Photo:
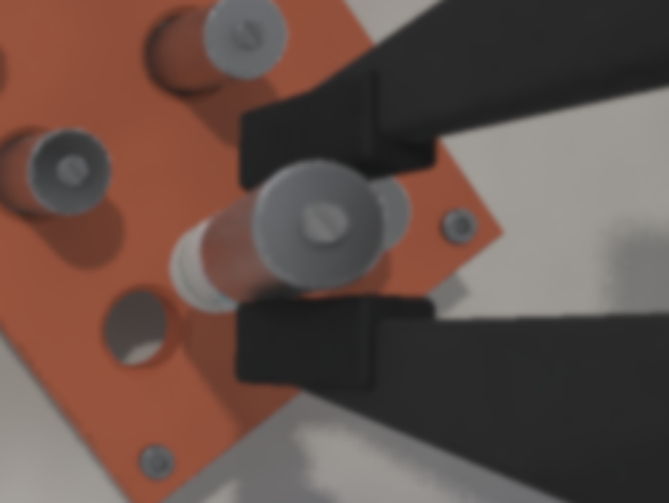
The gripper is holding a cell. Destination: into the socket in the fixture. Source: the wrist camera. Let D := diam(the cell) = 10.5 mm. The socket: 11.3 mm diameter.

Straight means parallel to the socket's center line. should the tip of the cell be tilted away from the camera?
no
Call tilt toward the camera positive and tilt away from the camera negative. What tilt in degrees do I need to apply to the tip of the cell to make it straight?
+14°
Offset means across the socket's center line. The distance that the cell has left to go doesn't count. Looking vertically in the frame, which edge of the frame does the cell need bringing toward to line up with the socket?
The bottom edge
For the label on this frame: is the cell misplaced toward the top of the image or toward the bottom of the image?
Top
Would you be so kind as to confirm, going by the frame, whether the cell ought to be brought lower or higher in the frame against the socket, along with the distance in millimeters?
Lower, 9.8 mm
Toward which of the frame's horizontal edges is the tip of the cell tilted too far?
Toward the bottom edge
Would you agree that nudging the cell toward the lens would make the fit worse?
Yes
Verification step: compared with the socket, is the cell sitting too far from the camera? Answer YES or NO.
NO
